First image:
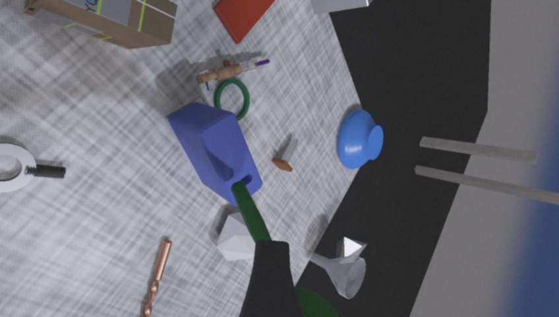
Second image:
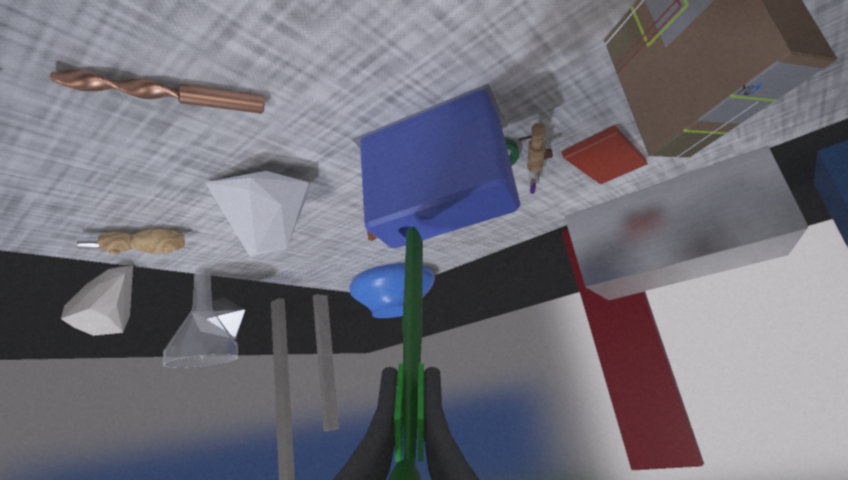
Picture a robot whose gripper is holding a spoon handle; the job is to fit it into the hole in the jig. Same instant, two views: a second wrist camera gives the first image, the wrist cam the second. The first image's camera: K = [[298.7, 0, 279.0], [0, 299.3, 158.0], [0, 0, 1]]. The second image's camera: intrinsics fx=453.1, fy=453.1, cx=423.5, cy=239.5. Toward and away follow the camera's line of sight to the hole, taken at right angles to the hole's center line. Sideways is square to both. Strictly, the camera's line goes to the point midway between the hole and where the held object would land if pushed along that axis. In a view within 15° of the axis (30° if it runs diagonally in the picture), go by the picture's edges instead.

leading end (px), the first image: (236, 183)
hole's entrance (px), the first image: (245, 180)
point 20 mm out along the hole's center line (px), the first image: (261, 189)
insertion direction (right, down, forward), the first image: [-0.64, -0.26, 0.72]
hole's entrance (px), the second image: (408, 232)
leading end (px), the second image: (414, 231)
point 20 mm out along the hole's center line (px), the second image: (412, 269)
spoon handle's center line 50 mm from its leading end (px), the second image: (412, 319)
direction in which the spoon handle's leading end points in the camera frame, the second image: [0.00, -0.69, 0.73]
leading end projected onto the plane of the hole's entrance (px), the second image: (413, 219)
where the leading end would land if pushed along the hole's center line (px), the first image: (231, 180)

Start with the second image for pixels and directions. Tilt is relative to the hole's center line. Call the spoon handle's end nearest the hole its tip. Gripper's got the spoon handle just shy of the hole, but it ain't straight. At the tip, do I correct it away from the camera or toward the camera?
Toward

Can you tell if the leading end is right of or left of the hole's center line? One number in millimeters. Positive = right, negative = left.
+3.2

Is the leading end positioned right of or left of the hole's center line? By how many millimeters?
right, 3.2 mm

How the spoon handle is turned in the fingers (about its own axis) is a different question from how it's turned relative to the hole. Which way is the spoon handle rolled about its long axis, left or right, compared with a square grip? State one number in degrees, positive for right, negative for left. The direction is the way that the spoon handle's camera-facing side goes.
-26

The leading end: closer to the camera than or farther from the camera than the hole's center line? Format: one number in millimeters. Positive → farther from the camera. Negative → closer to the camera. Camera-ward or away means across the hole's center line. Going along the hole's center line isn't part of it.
-12.5

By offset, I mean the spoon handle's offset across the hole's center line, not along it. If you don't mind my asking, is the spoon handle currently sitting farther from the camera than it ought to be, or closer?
closer

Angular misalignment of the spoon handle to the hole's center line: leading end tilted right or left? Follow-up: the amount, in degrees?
right, 5°

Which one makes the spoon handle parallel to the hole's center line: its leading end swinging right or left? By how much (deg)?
left, 5°
